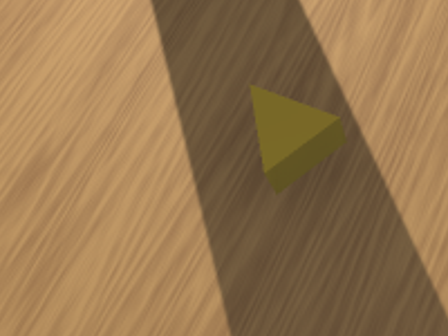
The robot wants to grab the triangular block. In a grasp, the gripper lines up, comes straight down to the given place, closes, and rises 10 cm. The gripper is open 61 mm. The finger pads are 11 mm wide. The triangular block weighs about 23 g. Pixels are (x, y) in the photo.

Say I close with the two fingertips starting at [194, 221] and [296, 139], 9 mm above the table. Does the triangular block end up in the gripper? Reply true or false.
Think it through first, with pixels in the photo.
Way in: a finger hits the triangular block at [285, 113].
Answer: false
